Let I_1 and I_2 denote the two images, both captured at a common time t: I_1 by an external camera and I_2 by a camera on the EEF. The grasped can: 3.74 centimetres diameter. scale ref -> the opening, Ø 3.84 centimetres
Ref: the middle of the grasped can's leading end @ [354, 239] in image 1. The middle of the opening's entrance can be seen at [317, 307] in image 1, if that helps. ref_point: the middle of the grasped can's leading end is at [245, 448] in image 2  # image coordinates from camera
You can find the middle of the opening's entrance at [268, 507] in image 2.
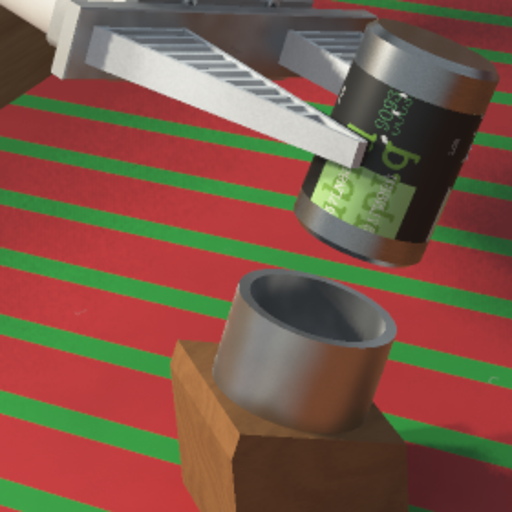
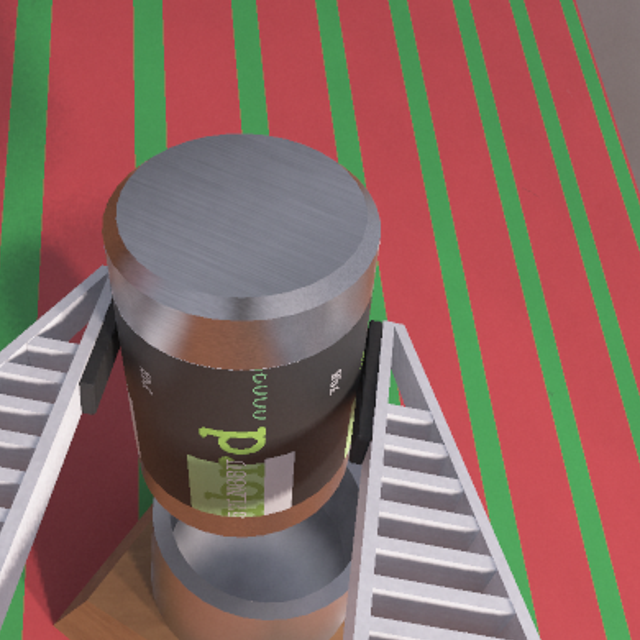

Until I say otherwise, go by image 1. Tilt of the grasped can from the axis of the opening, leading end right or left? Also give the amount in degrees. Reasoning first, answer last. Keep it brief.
Leading end at [354, 239]
50 mm back along its center line: [426, 69]
If it were straight, that would be at [412, 67]
The difference has a component of 13.9 px right
At about 3.84 px/mm, that's 13.9 / 3.84 = 3.6 mm
Its back end leans asin(3.6 / 50) = 4° that way, so its leading end points left
Answer: left, 4°

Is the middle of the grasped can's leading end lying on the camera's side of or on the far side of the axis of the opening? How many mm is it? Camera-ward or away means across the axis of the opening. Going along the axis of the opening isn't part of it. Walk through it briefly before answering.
Image 1: leading end at [354, 239], opening at [317, 307]
Image 2: leading end at [245, 448], opening at [268, 507]
Let g be the gap along the axis, d the offset away from image 1's camera, and s the offset to the right in image 1
s ≈ 3.7 mm
In image 1 it looks 20.5 mm out along the axis: 0.93 g + 0.38 d = 20.5
In image 2 it looks -6.4 mm across the axis (right is positive): -0.78 d - 0.63 s = -6.4
Solving: g = 19.9 mm, d = 5.2 mm
Answer: far side, 5.2 mm

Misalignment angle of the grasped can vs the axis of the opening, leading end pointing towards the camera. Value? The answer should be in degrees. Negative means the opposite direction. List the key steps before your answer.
If it were straight, the grasped can would be seen about 70° from end-on
It's seen about 74° from end-on
Its back end leans 74 - 70 = 4° away from the camera, so its leading end points towards the camera
Answer: 4
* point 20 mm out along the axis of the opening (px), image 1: [339, 241]
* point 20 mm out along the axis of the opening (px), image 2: [280, 453]
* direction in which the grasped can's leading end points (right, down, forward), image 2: [-0.08, 0.69, 0.72]
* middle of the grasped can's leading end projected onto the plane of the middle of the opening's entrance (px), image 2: [236, 502]
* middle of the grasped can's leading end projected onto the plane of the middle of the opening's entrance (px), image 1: [333, 304]
